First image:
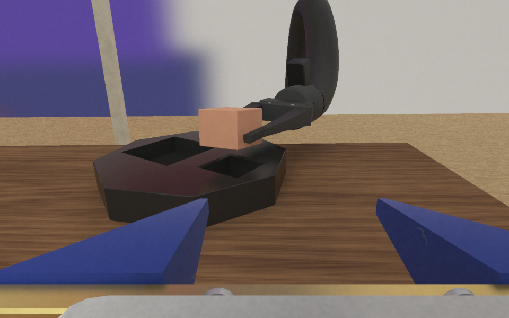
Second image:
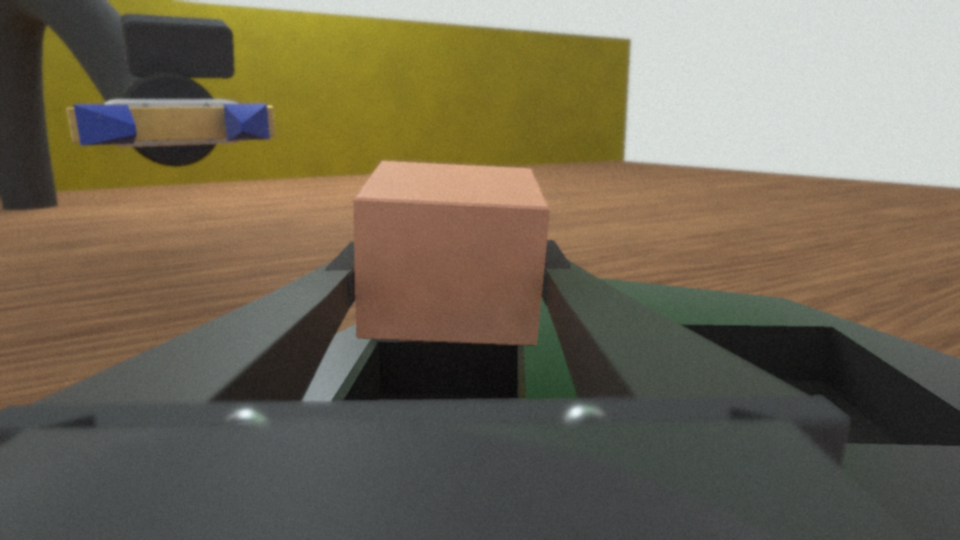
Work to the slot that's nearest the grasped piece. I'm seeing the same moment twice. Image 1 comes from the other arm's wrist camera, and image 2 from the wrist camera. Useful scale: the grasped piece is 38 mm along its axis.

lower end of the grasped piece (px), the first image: x=231, y=144
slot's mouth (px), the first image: x=233, y=164
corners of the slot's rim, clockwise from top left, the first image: x=199, y=166, x=229, y=154, x=265, y=162, x=237, y=177
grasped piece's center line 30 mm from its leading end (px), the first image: x=231, y=116
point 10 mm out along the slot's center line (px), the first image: x=232, y=155
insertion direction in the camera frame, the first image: [0.01, 0.94, 0.34]
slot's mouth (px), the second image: x=439, y=365
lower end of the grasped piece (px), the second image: x=449, y=306
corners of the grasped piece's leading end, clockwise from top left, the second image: x=382, y=274, x=520, y=280, x=533, y=345, x=359, y=338
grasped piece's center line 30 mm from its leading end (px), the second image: x=453, y=207
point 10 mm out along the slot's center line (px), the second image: x=438, y=334
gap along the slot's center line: 20.4 mm
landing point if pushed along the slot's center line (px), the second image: x=450, y=370
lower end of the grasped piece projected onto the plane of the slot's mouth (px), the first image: x=232, y=162
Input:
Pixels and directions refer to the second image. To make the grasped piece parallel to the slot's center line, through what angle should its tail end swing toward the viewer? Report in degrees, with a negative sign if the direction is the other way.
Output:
-7
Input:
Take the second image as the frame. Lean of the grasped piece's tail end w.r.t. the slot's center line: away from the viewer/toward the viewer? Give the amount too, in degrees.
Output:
toward, 7°
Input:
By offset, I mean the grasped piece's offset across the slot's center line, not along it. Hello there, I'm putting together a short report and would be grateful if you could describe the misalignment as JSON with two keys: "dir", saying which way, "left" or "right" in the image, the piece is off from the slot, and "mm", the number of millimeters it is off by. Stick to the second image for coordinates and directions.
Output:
{"dir": "right", "mm": 3.6}
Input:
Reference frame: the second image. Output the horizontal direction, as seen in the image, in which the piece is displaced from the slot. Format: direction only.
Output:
right
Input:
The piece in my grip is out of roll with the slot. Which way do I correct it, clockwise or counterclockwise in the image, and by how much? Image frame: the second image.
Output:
Clockwise, by 4°.
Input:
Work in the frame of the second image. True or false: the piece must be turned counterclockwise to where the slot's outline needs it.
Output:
False
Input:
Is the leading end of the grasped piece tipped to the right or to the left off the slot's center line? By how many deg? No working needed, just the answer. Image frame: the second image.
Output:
left, 3°
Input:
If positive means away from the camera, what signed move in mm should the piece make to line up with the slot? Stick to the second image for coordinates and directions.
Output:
+4.0 mm
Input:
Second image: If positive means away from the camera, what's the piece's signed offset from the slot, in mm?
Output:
-4.0 mm
